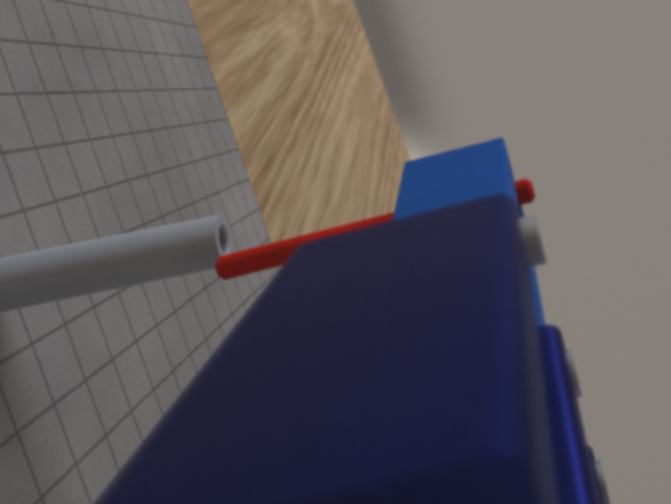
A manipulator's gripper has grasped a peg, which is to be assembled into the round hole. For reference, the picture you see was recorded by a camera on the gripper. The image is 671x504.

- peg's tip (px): (218, 268)
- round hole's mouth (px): (224, 240)
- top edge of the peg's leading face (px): (217, 261)
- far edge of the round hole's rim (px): (228, 239)
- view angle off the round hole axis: 73 degrees
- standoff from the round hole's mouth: 0.3 mm
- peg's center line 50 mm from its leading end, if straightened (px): (510, 209)
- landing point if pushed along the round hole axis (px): (217, 269)
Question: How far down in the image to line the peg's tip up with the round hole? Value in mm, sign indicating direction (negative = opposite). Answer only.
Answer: -4.6
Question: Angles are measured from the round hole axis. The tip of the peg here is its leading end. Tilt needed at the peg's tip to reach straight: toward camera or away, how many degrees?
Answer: Toward, 5°
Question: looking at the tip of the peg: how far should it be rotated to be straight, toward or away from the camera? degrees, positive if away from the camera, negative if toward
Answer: -5°
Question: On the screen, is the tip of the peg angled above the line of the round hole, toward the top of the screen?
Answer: No
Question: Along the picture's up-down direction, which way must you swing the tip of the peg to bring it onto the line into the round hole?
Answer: Upward
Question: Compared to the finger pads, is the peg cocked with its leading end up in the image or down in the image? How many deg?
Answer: 0 degrees
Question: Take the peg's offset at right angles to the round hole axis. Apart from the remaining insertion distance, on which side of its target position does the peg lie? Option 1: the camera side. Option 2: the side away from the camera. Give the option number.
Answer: 1
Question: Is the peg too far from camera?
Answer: No
